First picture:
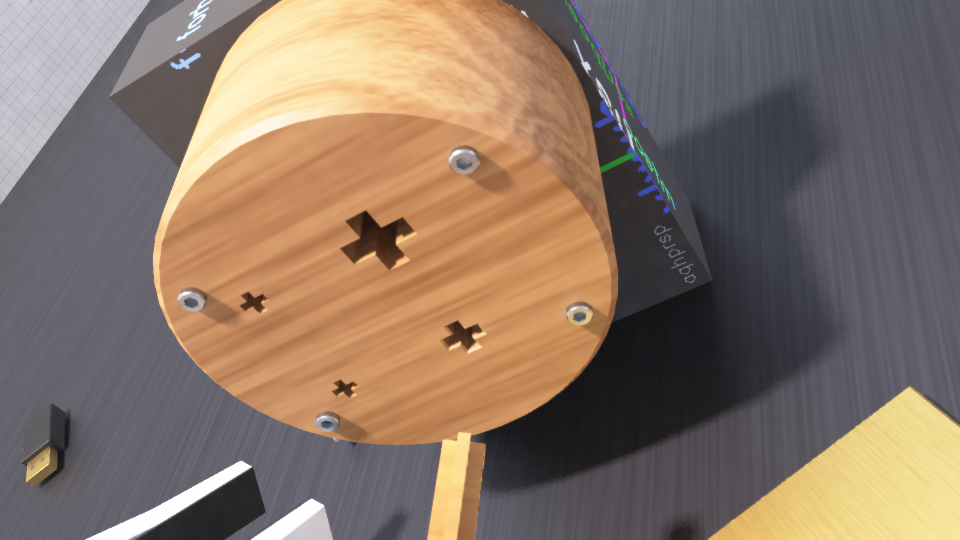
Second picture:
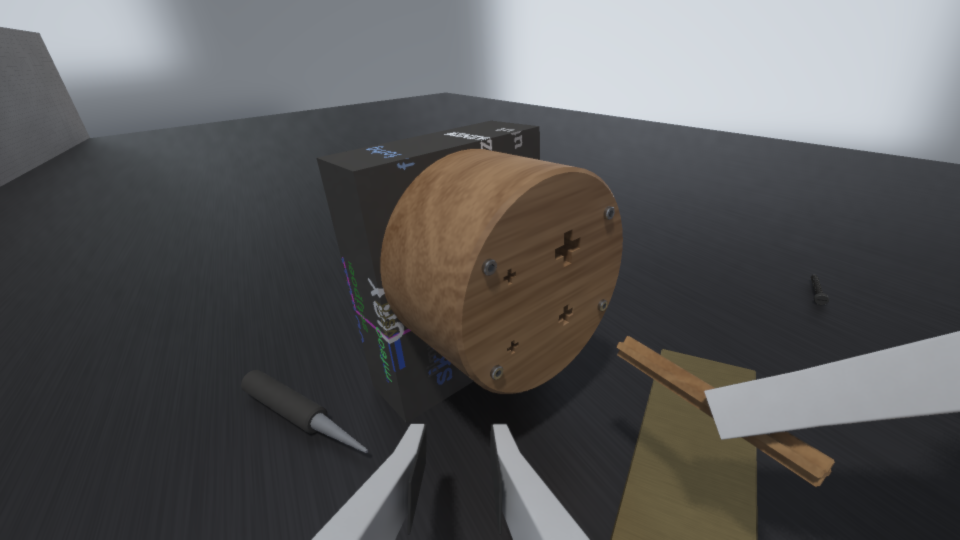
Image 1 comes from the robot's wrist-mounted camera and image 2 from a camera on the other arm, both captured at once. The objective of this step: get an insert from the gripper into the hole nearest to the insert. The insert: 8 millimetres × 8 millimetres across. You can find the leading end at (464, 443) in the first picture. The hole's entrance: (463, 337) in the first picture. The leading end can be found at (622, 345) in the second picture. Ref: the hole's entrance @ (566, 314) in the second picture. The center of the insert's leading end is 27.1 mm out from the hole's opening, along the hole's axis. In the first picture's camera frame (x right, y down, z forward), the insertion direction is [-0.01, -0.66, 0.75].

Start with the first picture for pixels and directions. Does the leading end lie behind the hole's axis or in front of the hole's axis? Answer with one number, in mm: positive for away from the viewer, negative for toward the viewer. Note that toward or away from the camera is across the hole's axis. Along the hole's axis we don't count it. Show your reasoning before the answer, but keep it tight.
The first picture: leading end at (464, 443), hole at (463, 337)
The second picture: leading end at (622, 345), hole at (566, 314)
Let g be the gap along the axis, d the offset away from the first picture's camera, and s the offset to the right in the first picture
s ≈ 0.4 mm
In the first picture it looks 19.7 mm out along the axis: 0.71 g + 0.7 d = 19.7
In the second picture it looks 0.6 mm across the axis (down is positive): 0.99 d - 0.16 s = 0.6
Solving: g = 27.1 mm, d = 0.7 mm
So: 0.7
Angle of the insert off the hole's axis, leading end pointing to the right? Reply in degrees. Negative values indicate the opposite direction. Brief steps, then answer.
Leading end at (464, 443)
10 mm back along its center line: (458, 489)
If it were straight, that would be at (464, 487)
The difference has a component of 6.4 px to the left
At about 5.6 px/mm, that's 6.4 / 5.6 = 1.1 mm
Its rear end leans asin(1.1 / 10) = 6° that way, so its leading end points to the right
So: 6
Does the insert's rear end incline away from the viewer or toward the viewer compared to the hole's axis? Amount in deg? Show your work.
Leading end at (464, 443)
10 mm back along its center line: (458, 489)
If it were straight, that would be at (464, 487)
The difference has a component of 2.3 px away from the viewer
At about 3.36 px/mm, that's 2.3 / 3.36 = 0.7 mm
Its rear end leans asin(0.7 / 10) = 4° that way, so its leading end points toward the viewer
So: away, 4°
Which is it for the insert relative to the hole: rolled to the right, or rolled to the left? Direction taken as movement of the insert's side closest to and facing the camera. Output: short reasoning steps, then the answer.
Across its leading end, its midline runs from (445, 441) to (483, 445)
Matched to the hole, that would run from (448, 447) to (480, 439)
So it's rolled about 33° to the right
So: right
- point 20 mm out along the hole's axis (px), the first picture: (462, 411)
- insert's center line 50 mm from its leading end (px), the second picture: (761, 433)
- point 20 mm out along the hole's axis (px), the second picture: (606, 335)
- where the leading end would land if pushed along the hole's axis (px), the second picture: (566, 316)
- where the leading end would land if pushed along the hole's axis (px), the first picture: (464, 339)
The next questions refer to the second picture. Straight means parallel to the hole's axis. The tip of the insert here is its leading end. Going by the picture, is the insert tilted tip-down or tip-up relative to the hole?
tip-up
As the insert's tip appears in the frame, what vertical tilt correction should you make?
Tip tilted down
